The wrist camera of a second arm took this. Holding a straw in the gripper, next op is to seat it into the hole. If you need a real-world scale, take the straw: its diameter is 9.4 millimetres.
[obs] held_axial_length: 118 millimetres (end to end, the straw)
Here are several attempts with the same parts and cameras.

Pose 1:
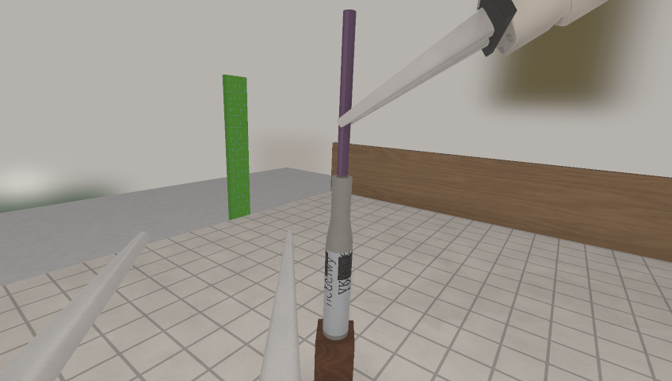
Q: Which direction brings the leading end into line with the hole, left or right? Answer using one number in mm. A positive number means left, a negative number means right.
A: 0.0
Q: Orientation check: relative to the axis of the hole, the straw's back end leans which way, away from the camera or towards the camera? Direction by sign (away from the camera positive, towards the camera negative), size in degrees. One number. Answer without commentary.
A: 0
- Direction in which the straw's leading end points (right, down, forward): [-0.04, 0.97, 0.24]
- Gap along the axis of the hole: 1.5 mm

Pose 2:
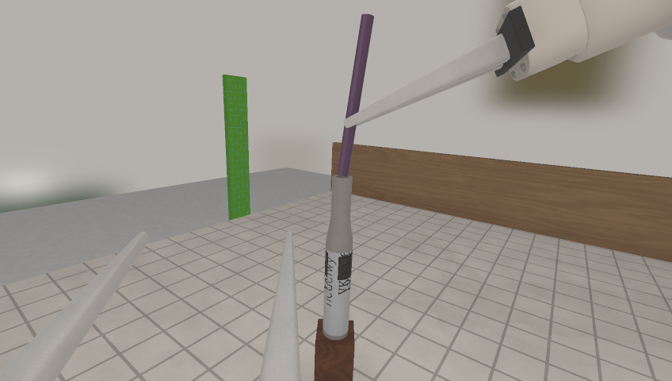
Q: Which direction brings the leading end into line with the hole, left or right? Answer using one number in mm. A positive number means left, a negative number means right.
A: 0.1
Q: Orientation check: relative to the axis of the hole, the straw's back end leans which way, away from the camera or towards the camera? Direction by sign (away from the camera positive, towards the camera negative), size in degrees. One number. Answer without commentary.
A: 3
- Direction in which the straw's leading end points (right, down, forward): [-0.15, 0.97, 0.19]
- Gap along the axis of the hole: 1.3 mm

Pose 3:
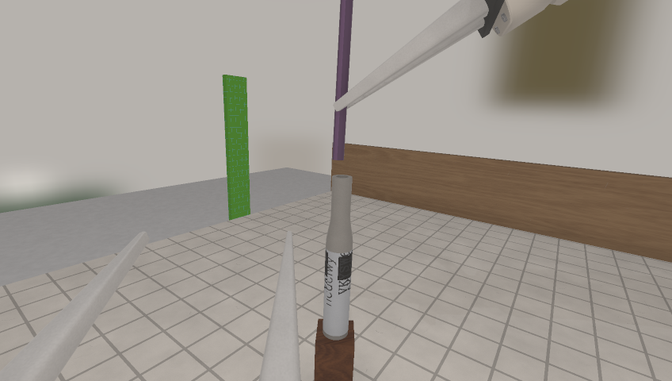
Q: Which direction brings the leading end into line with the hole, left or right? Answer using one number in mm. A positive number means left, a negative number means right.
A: -4.0
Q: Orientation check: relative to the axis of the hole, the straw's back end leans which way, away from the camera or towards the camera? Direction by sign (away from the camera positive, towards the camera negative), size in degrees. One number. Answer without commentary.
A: 3
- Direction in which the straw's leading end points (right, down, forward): [-0.05, 0.98, 0.19]
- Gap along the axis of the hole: 13.2 mm

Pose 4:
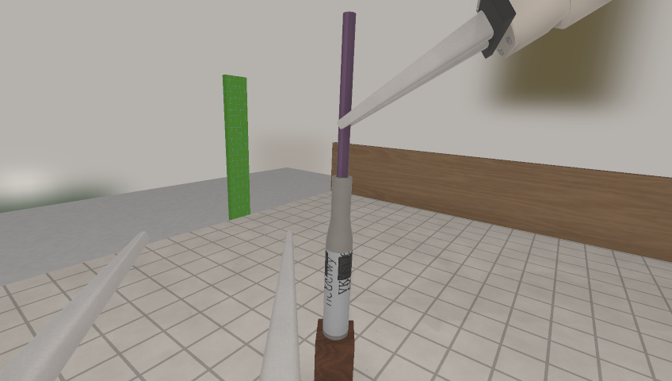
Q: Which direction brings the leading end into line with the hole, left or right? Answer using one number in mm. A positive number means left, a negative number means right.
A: 0.0
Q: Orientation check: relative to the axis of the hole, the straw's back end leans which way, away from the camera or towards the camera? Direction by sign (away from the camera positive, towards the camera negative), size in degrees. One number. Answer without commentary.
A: 0
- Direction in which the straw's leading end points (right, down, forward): [-0.04, 0.97, 0.24]
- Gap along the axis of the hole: 0.2 mm

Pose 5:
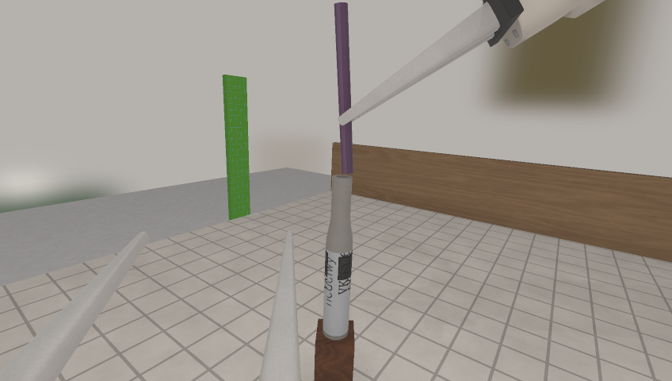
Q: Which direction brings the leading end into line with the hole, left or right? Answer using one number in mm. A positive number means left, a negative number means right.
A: 4.0
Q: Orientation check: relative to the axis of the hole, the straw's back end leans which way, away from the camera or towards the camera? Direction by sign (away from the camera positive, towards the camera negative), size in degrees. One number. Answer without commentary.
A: -4
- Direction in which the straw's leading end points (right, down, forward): [0.05, 0.95, 0.31]
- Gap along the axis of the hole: 3.8 mm

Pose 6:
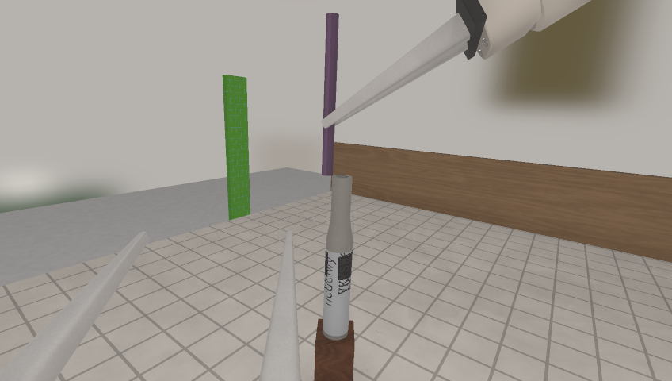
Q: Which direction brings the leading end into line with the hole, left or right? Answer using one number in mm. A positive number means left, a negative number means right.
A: -12.1
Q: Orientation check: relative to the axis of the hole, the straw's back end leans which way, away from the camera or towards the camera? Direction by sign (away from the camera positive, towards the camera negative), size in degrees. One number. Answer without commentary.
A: 0
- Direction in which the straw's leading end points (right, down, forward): [-0.04, 0.97, 0.24]
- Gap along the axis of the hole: 0.2 mm

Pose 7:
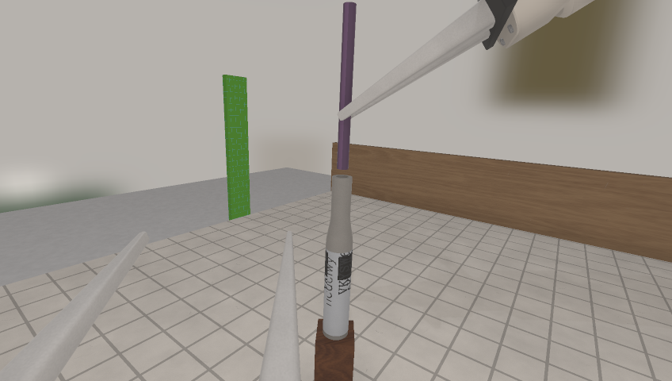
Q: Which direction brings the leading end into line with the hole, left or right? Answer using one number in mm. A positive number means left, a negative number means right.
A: -0.1
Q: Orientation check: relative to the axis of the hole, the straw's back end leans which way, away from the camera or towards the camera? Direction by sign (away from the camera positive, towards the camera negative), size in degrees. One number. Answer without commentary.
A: 0
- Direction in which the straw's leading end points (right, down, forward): [-0.04, 0.97, 0.24]
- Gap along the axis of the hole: 6.3 mm

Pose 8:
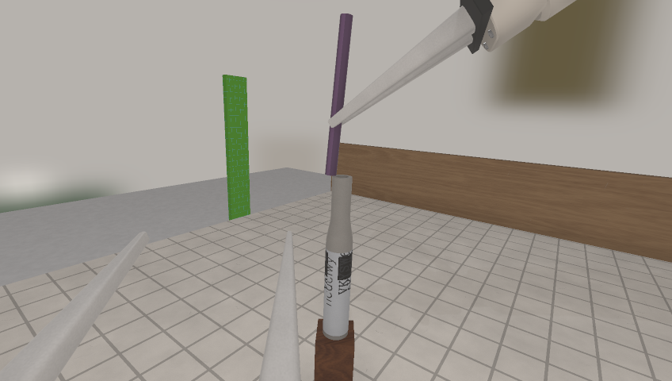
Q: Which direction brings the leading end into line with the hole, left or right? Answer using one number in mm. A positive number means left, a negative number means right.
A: -9.4
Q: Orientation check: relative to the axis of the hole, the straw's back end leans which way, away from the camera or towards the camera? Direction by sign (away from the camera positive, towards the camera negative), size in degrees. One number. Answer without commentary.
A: 0
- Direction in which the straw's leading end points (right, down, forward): [-0.10, 0.97, 0.23]
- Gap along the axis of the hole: 0.4 mm
